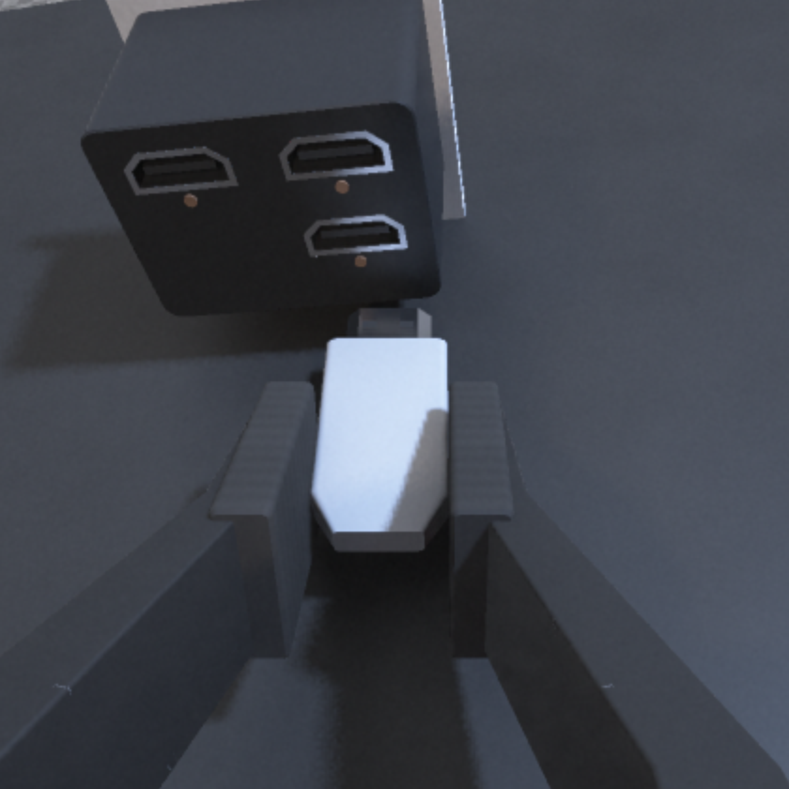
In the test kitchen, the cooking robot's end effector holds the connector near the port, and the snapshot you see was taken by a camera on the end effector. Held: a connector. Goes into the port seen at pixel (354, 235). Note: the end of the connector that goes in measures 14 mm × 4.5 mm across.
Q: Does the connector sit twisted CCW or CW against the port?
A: It sits twisted 7° CW.
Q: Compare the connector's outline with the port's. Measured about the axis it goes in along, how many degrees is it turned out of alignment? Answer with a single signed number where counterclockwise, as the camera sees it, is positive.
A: -7 degrees
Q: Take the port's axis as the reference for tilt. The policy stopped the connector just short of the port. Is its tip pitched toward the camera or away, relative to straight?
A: Its tip is pitched away from the camera.
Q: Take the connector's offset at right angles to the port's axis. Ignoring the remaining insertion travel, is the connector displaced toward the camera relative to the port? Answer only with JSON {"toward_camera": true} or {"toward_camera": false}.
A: {"toward_camera": false}
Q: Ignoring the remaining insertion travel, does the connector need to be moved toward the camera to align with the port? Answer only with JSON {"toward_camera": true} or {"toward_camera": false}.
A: {"toward_camera": true}
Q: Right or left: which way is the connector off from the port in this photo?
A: It's off to the right.
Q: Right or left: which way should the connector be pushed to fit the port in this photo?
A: It should be pushed to the left.
